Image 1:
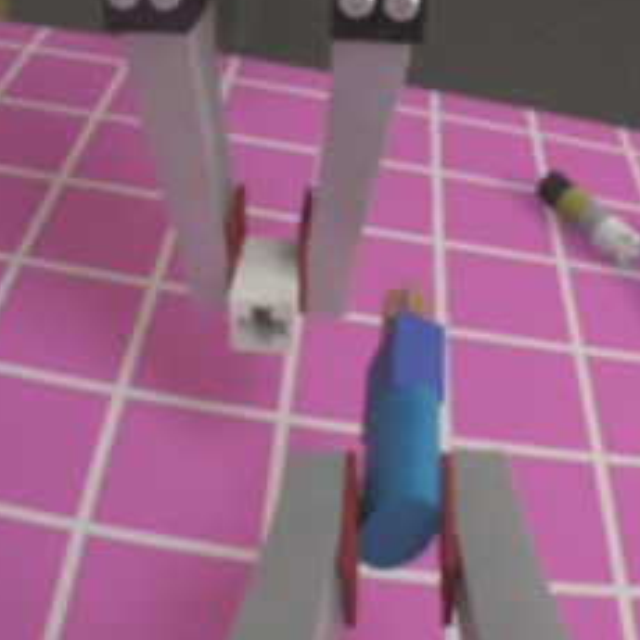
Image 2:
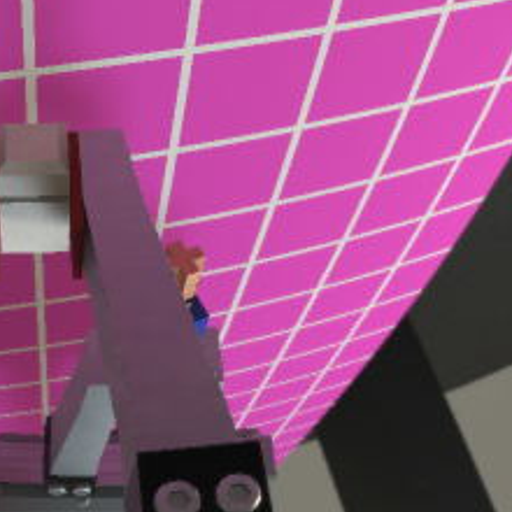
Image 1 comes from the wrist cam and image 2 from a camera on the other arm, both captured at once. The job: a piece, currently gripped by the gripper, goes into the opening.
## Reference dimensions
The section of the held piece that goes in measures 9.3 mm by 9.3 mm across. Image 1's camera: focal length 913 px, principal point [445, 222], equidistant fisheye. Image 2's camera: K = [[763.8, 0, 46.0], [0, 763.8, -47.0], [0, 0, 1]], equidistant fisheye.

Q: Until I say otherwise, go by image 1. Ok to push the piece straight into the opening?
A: No. Twist the piece 19° counterclockwise, as seen from its back end. Shift the piece 29.6 mm left and 12.4 mm farther from the camera. Then push it straight in.
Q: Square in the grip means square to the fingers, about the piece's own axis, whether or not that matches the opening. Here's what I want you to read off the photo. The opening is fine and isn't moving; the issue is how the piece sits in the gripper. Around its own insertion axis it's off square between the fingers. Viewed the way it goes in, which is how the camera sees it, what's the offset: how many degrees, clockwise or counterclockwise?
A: 23 degrees clockwise
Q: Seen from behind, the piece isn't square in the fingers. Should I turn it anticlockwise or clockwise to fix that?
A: anticlockwise
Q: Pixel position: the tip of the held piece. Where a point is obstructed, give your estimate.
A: [406, 298]
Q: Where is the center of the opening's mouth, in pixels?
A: [261, 326]
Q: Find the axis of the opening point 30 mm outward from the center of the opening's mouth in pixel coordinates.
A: [241, 423]
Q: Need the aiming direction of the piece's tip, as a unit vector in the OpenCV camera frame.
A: [-0.01, -0.54, 0.84]
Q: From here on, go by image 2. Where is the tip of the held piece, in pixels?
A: [183, 257]
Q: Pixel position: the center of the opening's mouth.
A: [35, 226]
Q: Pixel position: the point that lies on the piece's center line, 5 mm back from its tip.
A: [180, 270]
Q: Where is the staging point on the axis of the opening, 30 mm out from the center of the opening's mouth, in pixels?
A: [37, 300]
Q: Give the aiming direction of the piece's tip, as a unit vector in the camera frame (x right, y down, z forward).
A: [0.01, -0.84, -0.54]
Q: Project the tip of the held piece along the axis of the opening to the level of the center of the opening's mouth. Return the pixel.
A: [183, 256]
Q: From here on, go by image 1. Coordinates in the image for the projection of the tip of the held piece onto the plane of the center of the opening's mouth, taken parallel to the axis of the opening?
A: [406, 297]
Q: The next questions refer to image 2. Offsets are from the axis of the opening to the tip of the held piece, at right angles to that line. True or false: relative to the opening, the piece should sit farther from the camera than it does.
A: True
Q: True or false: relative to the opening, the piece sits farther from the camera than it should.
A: False
